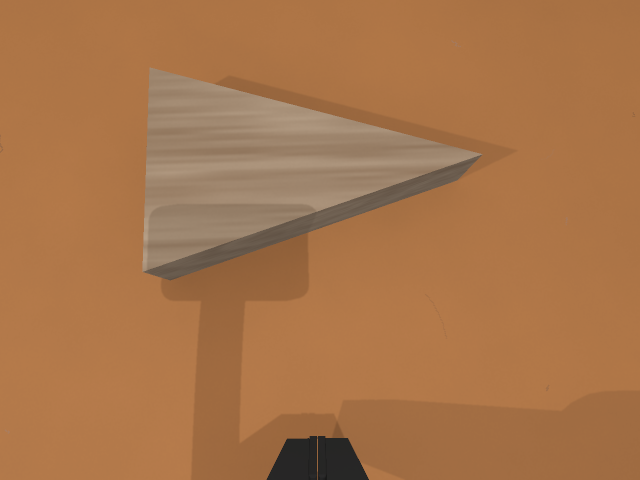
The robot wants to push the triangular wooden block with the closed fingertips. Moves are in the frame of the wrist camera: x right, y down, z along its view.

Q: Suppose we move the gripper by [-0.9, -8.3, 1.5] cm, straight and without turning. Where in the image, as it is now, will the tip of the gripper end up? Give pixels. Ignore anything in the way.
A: [291, 182]

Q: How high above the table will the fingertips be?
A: 1.7 cm

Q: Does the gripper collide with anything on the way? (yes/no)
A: yes
